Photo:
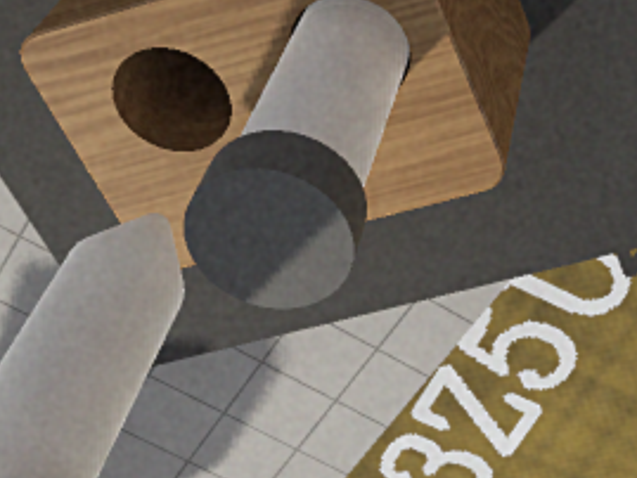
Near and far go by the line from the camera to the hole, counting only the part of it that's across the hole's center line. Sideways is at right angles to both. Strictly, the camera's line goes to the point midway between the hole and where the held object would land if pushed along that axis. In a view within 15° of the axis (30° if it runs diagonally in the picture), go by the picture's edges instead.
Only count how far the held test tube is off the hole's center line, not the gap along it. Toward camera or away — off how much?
11 mm away from the camera.
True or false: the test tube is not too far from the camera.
False
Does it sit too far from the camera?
Yes.
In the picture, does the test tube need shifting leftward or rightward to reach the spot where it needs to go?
It needs shifting leftward.
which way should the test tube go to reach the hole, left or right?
left
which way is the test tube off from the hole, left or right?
right
